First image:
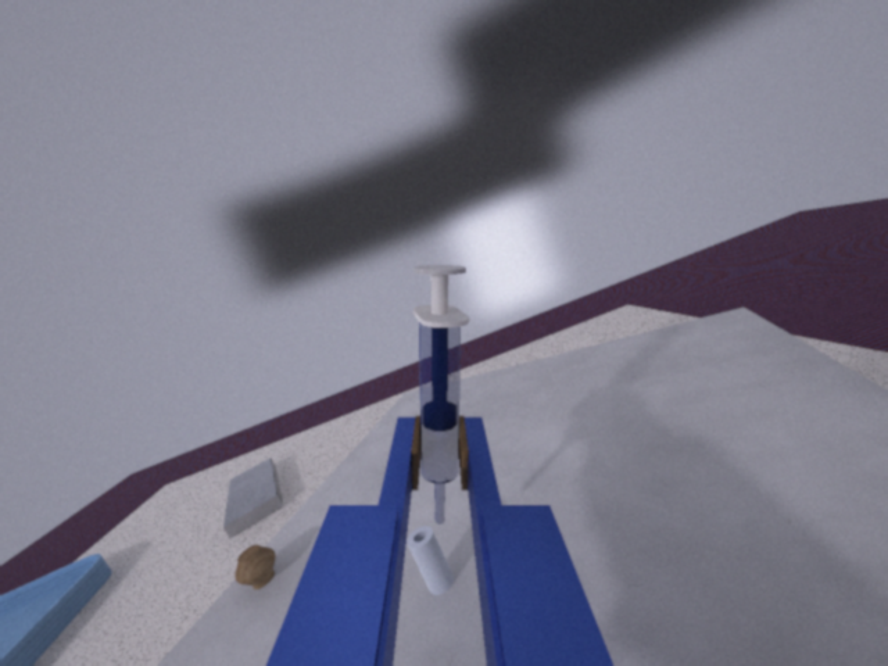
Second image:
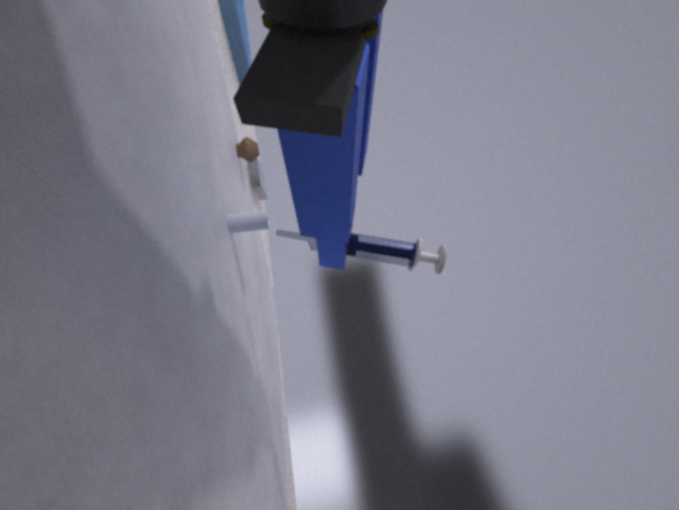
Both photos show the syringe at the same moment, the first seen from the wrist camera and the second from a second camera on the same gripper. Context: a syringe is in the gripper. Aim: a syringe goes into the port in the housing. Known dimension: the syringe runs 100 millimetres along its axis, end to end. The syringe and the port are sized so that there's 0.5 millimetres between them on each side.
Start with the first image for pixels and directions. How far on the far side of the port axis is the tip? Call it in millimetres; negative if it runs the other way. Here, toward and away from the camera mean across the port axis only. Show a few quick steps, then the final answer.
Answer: The first image: tip at [439, 520], port at [419, 536]
The second image: tip at [277, 232], port at [268, 219]
Let g be the gap along the axis, d the offset away from the first image's camera, and s the offset to the right in the first image
s ≈ 9.7 mm
In the first image it looks 1.2 mm out along the axis: 0.82 g + 0.57 d - 0.02 s = 1.2
In the second image it looks 4.0 mm out along the axis: 1.0 g + 0.06 d - 0.02 s = 4.0
Solving: g = 4.4 mm, d = -3.9 mm
=> -3.9
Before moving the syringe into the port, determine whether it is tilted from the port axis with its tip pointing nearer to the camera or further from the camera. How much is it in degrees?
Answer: 11 degrees further
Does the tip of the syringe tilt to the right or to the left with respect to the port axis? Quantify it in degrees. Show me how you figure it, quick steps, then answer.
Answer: Tip at [439, 520]
50 mm back along its center line: [439, 407]
If it were straight, that would be at [390, 411]
The difference has a component of 44.3 px to the right
At about 2.73 px/mm, that's 44.3 / 2.73 = 16.2 mm
Its back end leans asin(16.2 / 50) = 19° that way, so its tip points to the left
=> 19 degrees left
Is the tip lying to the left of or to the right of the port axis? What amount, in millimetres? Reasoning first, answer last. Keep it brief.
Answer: Tip at [439, 520], port at [419, 536]
Gap along the axis ≈ 4.5 mm
Pushed straight in, it lands at [443, 530]
Its miss has a component of 24.7 px to the right
Scale that way ≈ 2.55 px/mm
Offset = 24.7 / 2.55 = 9.7 mm
=> 9.7 mm right
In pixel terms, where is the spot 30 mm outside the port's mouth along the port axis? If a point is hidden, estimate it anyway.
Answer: [391, 474]
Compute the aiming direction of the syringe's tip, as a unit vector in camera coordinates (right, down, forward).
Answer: [0.00, 0.96, 0.29]
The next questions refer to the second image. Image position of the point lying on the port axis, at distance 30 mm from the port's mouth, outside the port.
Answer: [315, 214]
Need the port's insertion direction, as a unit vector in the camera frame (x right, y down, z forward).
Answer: [-0.98, 0.13, -0.14]
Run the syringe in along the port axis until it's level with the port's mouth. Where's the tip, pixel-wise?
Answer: [269, 233]
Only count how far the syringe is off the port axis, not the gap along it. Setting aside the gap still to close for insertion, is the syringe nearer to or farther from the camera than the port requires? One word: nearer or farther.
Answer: nearer
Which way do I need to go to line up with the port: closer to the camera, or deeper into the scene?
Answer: Deeper into the scene.
